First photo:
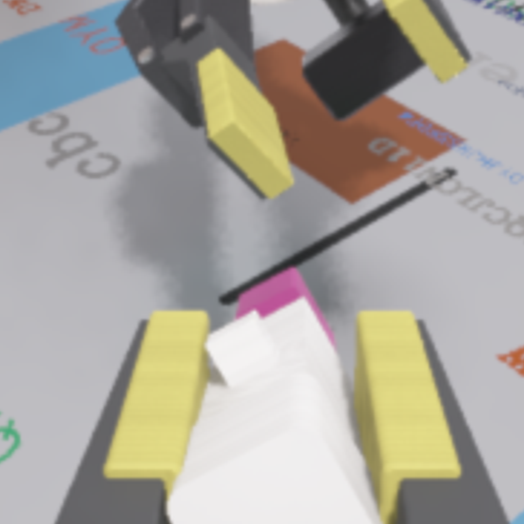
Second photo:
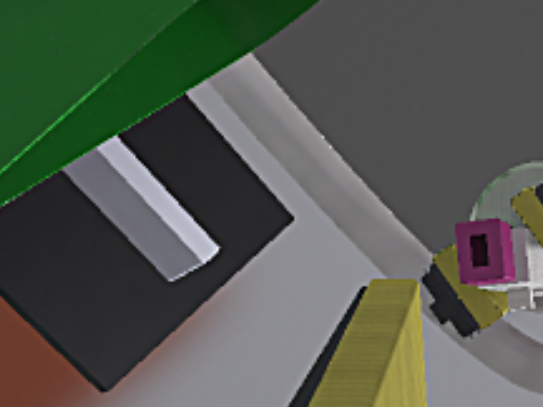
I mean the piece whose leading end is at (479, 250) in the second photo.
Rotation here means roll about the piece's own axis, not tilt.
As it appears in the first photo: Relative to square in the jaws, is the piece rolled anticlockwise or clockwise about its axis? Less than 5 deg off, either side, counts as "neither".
Anticlockwise
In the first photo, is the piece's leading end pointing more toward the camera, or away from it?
Away
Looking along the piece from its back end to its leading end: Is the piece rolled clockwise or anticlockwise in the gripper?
Anticlockwise
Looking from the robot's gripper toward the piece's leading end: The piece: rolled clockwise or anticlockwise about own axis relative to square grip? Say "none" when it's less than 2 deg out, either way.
Anticlockwise
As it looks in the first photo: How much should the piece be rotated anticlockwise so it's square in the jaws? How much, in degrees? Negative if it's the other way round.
-29
